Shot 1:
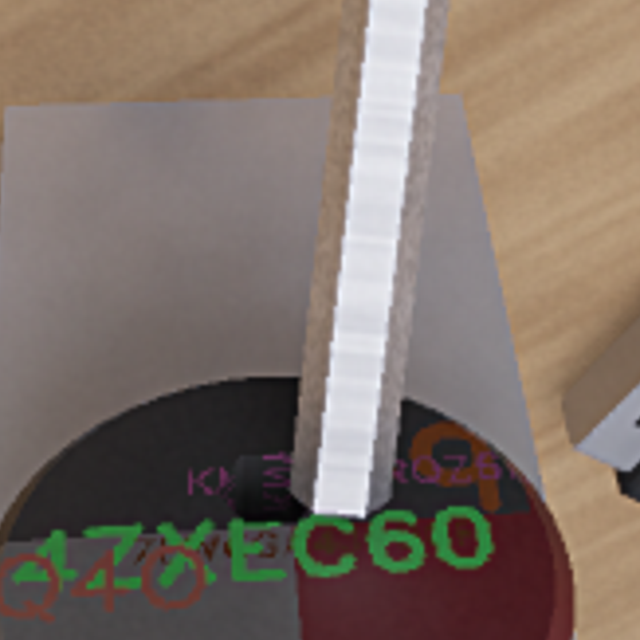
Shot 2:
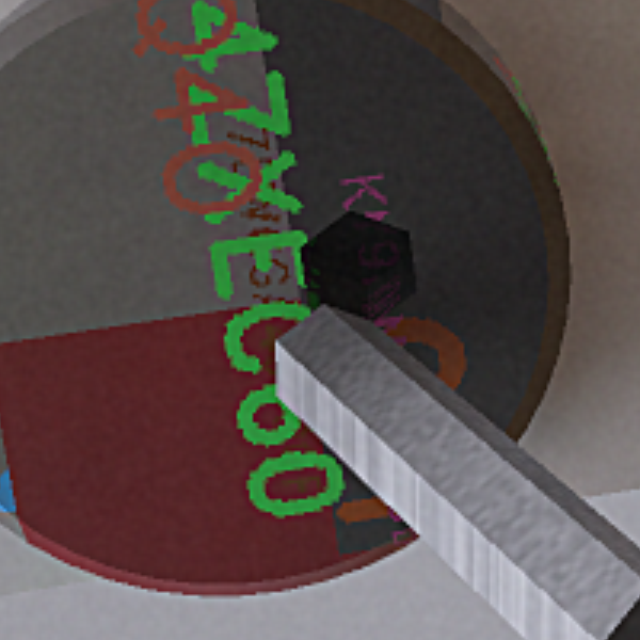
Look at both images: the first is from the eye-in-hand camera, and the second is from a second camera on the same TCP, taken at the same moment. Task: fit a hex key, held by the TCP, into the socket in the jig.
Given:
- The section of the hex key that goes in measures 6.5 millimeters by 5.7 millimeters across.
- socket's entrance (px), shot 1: (269, 488)
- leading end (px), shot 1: (338, 501)
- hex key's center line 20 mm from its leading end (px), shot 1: (372, 207)
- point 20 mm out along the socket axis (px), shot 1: (271, 259)
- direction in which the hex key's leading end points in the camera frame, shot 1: [-0.12, 0.96, 0.24]
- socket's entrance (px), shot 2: (358, 269)
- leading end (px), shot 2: (321, 355)
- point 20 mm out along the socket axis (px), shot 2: (356, 396)
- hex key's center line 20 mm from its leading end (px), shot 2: (482, 501)
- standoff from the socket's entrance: 1.2 mm
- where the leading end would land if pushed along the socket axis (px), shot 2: (322, 348)
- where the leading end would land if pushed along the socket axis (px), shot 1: (338, 514)
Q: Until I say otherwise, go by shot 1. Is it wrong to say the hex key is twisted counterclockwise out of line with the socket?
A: Yes
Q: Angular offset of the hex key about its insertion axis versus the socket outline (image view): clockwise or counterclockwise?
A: clockwise
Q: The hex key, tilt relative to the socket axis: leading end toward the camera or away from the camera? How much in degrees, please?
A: 24° toward
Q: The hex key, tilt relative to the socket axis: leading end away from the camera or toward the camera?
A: toward
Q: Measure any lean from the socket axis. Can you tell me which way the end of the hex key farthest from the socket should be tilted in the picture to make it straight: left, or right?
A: Left
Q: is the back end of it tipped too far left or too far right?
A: right
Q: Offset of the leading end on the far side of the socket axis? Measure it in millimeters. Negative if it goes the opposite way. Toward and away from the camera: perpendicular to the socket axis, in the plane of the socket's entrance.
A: -2.3
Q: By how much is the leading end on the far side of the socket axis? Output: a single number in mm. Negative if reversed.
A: -2.3
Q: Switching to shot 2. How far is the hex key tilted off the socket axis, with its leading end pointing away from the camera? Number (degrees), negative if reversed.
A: -3
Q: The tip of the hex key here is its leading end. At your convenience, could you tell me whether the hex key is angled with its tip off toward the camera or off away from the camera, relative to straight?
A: Toward
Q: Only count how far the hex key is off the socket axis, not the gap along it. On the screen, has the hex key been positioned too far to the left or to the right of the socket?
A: It has been positioned too far to the left.
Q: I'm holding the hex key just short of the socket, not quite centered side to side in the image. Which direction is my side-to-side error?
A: Leftward.
